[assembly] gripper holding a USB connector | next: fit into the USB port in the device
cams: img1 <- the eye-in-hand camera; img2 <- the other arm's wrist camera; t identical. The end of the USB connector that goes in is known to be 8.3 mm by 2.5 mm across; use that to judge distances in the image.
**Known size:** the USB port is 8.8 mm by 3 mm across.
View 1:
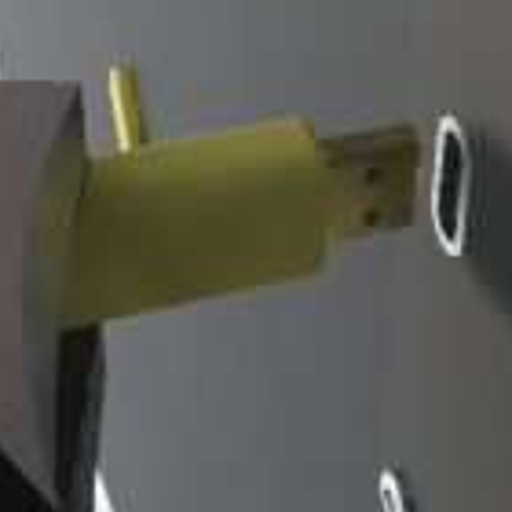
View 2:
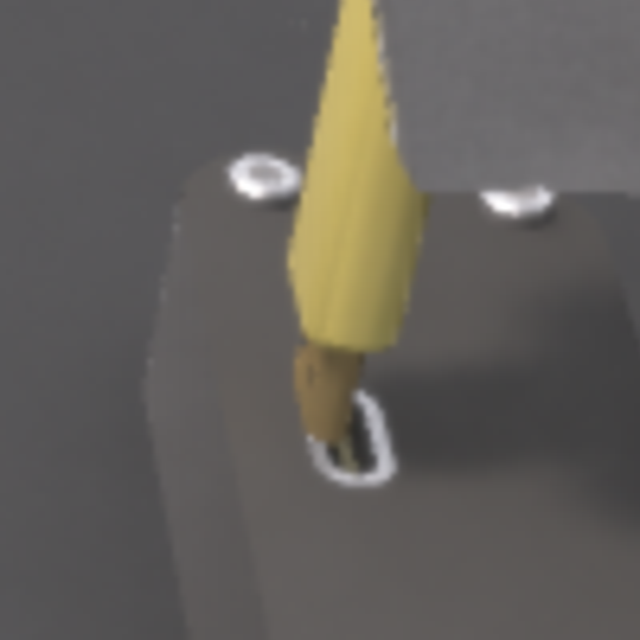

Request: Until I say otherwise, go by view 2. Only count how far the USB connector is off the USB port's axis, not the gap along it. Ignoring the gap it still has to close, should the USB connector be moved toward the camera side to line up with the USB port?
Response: No
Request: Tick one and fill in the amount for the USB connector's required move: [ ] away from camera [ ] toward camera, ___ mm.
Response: Away from camera, 0.7 mm
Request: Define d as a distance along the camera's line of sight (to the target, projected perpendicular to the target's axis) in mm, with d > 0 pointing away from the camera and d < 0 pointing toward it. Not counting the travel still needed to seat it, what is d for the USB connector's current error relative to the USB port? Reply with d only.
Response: -0.7
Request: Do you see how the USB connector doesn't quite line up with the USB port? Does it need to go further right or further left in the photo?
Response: It needs to go further right.
